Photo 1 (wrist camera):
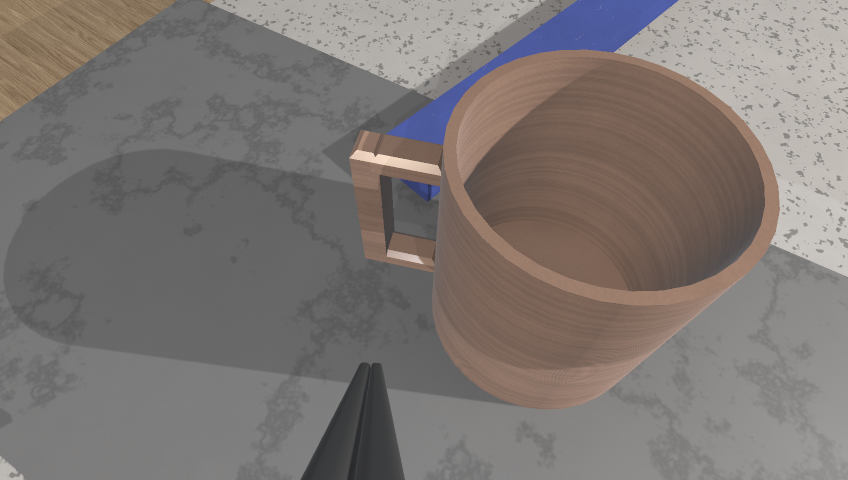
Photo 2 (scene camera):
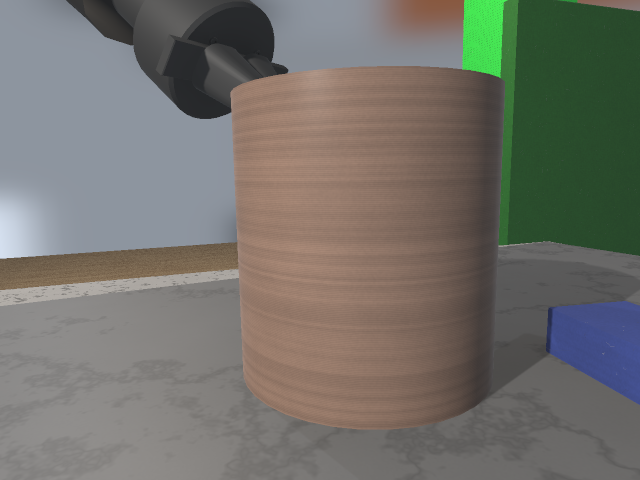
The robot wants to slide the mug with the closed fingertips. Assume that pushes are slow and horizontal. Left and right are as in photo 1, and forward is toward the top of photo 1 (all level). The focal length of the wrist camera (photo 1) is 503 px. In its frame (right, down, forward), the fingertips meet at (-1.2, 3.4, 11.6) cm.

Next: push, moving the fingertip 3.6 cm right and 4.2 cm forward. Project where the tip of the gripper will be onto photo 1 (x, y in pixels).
(509, 237)

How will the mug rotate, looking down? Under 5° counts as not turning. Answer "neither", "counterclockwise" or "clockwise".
neither

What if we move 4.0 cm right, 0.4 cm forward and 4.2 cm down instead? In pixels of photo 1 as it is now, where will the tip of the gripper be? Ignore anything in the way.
(511, 415)

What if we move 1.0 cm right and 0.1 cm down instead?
(417, 390)
